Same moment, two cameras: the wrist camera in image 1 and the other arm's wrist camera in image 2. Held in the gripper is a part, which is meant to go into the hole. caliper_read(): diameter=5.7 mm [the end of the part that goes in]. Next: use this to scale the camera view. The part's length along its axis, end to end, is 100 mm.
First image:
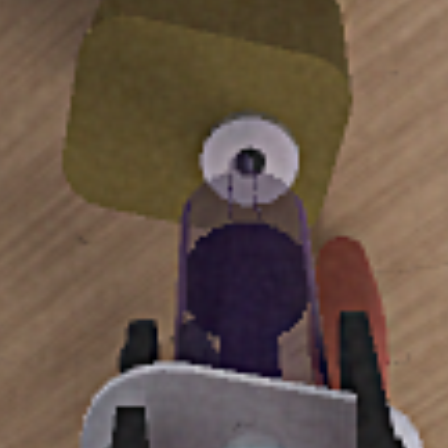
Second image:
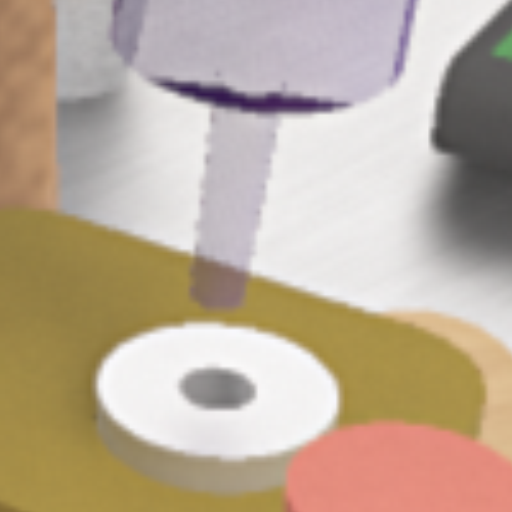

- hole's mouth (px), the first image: (249, 162)
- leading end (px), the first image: (241, 163)
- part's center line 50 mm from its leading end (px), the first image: (247, 307)
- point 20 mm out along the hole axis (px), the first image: (246, 209)
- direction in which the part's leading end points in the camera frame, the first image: [-0.03, -0.51, 0.86]
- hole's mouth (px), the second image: (217, 388)
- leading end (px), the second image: (216, 296)
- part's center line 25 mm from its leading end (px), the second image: (257, 34)
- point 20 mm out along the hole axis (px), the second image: (236, 185)
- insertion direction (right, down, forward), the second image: [0.03, 0.84, 0.55]
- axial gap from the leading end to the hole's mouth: 7.1 mm
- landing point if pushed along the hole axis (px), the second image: (210, 365)
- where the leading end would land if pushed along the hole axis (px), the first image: (242, 148)

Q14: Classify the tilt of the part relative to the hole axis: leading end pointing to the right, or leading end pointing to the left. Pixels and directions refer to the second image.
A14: left

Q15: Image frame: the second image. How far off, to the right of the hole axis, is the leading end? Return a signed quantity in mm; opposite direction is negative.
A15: -0.8

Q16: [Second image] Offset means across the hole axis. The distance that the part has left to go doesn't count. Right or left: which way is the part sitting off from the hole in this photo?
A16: left

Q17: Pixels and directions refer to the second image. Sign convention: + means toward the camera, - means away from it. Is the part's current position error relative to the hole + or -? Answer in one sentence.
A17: The error is -.

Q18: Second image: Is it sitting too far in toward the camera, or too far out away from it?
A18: Too far out away from it

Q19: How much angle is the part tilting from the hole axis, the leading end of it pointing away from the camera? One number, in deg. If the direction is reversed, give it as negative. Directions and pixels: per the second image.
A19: +2

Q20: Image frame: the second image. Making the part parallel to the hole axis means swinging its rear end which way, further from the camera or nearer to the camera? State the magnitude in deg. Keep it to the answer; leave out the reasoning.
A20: further, 2°
